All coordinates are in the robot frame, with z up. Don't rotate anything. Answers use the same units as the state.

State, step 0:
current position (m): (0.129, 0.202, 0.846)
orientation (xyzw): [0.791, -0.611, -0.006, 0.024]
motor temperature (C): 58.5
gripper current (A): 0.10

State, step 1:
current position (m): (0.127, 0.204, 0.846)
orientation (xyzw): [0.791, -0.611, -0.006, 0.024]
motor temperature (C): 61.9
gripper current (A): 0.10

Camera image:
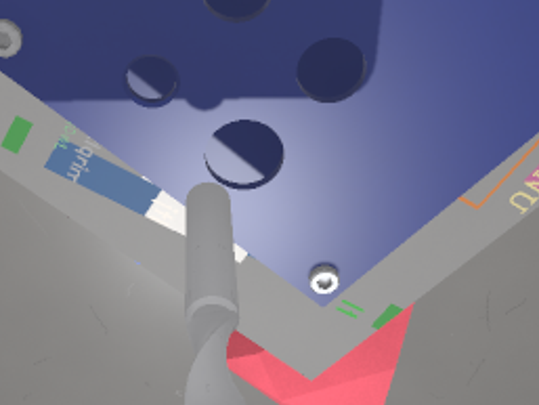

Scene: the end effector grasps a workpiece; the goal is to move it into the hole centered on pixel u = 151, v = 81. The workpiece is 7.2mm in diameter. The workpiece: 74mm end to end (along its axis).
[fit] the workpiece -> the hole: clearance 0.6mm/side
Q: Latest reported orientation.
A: [0.791, -0.611, -0.006, 0.024]
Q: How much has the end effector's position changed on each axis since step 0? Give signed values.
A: (-0.002, 0.002, 0.000)
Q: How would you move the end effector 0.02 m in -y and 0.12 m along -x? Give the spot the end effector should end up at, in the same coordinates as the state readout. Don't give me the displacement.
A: (0.007, 0.184, 0.846)
